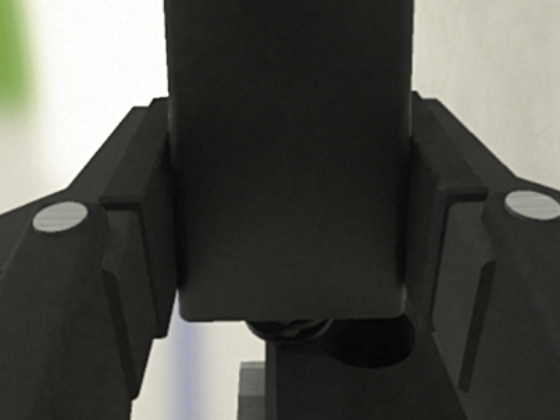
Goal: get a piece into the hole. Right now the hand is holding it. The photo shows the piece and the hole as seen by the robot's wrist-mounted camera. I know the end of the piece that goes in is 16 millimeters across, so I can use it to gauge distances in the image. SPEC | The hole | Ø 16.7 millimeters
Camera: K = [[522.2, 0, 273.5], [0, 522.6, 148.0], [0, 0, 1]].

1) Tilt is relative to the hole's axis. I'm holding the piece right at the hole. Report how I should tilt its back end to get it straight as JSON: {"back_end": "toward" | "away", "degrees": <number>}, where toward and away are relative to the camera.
{"back_end": "away", "degrees": 5}

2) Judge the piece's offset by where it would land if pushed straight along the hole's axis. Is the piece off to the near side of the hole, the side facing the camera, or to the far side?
far

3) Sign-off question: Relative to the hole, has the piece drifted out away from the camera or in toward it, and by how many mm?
Out away from the camera, 2 mm

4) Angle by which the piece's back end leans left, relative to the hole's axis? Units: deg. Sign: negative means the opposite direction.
0

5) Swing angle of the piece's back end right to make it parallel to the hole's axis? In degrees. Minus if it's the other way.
0
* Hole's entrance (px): (364, 329)
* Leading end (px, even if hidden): (288, 312)
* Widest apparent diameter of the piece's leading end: 85 px
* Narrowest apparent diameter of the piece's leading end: 63 px
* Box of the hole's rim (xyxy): [313, 297, 416, 368]
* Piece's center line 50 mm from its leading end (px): (285, 15)
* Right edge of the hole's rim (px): (416, 333)
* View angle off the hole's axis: 49°
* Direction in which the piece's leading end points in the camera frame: [0.02, 0.89, 0.45]
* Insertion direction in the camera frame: [0.02, 0.93, 0.38]
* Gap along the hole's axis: 1 mm
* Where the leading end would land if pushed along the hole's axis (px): (288, 317)
